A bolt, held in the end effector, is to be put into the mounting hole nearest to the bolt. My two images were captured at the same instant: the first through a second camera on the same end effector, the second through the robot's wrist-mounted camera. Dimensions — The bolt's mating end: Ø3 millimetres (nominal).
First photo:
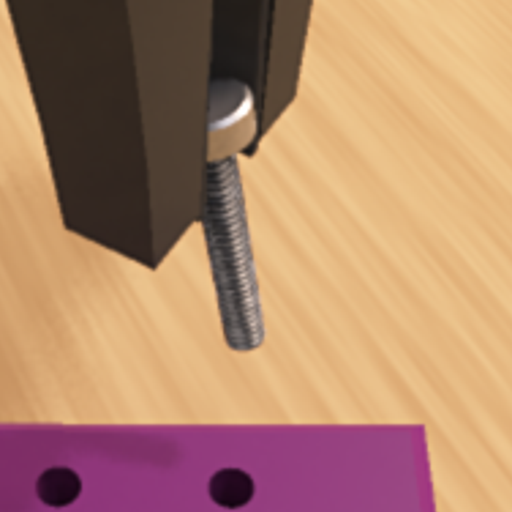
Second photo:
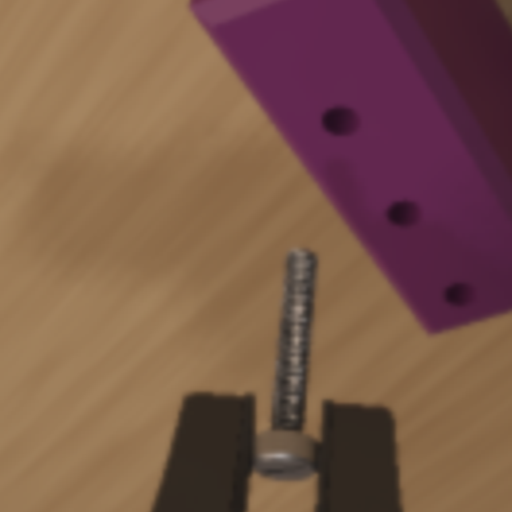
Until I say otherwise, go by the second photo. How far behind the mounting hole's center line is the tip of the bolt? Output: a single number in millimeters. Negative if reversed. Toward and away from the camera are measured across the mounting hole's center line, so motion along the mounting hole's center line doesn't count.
+1

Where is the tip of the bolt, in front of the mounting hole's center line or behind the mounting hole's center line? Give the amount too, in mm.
behind, 1 mm

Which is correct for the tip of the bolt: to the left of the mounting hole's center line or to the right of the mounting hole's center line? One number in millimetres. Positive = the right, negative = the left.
-3

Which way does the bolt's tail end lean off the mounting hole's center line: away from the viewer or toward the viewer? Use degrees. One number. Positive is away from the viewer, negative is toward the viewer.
+11

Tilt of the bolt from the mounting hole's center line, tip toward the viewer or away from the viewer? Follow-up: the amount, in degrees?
toward, 11°

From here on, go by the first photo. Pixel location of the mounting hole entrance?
(231, 487)

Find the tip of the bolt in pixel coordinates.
(245, 337)

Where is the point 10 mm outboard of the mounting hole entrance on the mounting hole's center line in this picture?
(236, 423)

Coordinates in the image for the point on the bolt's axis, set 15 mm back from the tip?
(215, 173)

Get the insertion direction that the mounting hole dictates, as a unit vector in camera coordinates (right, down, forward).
[-0.04, 0.62, 0.78]

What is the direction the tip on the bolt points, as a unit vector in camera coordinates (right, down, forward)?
[0.12, 0.69, 0.71]

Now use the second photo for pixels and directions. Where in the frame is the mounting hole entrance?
(341, 121)

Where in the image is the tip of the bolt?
(302, 255)

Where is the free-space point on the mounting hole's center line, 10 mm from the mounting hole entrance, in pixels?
(335, 194)

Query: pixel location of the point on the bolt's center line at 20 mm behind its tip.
(284, 463)

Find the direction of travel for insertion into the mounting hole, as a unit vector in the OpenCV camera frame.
[0.04, -0.63, 0.78]

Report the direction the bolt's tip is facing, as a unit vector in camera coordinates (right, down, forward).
[0.06, -0.76, 0.65]

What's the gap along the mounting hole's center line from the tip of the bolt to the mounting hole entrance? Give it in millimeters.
17 mm

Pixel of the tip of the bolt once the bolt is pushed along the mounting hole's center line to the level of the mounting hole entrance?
(314, 127)

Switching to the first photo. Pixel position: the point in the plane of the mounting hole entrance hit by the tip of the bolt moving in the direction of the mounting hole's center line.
(235, 459)

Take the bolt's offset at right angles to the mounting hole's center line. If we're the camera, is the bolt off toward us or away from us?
away from us

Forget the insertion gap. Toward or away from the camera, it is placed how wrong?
Too far away from the camera
